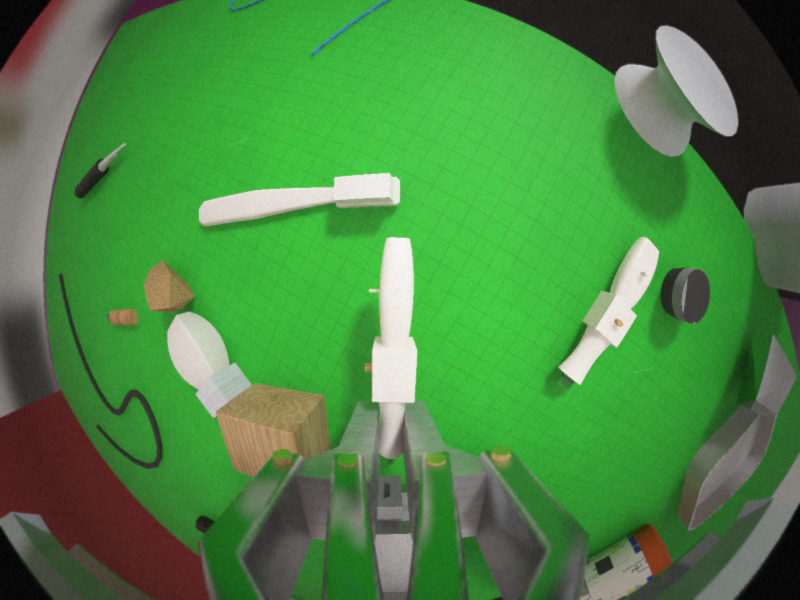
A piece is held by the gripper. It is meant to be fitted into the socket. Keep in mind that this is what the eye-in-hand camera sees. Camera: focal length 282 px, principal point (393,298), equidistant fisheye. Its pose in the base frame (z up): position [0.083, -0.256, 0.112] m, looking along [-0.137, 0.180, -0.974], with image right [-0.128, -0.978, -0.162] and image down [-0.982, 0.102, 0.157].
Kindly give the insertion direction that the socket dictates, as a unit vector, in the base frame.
[-0.99, 0.11, 0.05]
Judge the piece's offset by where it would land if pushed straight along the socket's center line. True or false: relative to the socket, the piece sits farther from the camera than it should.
True
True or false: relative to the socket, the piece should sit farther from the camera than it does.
False
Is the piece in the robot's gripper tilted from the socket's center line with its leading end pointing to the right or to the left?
Left
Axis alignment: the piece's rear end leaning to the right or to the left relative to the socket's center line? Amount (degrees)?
2.4° right
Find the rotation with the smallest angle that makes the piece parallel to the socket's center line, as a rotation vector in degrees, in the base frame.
[0, 0, 2]
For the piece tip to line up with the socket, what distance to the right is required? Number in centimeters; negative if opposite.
-0.16
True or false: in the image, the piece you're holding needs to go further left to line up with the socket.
True
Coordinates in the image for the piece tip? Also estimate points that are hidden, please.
(390,458)
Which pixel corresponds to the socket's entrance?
(386,490)
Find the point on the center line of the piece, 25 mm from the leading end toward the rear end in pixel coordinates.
(392,398)
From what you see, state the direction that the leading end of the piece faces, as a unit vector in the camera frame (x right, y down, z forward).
[-0.03, 0.99, 0.11]
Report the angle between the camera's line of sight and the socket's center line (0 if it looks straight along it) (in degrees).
45.1
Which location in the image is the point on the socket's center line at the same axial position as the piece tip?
(386,476)
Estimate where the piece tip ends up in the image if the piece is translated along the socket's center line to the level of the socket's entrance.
(390,472)
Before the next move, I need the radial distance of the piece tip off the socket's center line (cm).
1.02
